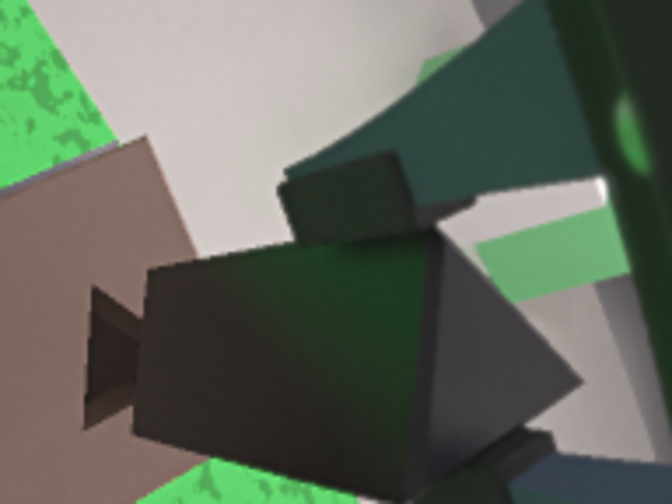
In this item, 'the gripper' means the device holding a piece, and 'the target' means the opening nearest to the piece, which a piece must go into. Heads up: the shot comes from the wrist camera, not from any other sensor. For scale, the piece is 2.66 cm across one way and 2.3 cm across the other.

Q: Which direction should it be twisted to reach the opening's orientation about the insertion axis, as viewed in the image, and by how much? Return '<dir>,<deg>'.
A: counterclockwise,2.2
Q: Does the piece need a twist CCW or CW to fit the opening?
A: It needs a 2.2° twist CCW.
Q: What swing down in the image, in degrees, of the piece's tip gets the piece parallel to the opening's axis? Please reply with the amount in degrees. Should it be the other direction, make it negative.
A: -0.6
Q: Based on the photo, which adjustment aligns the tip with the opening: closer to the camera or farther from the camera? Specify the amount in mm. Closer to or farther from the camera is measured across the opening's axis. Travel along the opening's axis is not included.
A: 2 mm closer
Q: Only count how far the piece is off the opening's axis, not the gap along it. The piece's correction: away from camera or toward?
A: Toward the camera.
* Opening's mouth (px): (127,360)
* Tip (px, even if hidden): (180,356)
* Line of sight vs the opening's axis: 18.5°
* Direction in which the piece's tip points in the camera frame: [-0.50, -0.02, 0.87]
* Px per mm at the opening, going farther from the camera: 5.2
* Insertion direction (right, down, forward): [-0.48, -0.03, 0.87]
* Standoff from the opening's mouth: 20 mm
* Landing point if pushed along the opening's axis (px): (139,353)
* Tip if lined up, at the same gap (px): (166,364)
